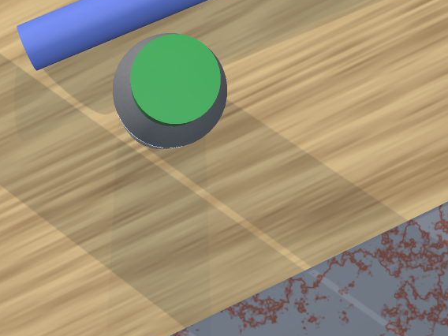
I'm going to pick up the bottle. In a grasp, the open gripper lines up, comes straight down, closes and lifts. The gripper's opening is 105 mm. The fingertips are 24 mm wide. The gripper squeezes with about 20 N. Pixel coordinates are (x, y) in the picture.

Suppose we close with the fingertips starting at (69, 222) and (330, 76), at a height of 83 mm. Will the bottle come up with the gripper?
No
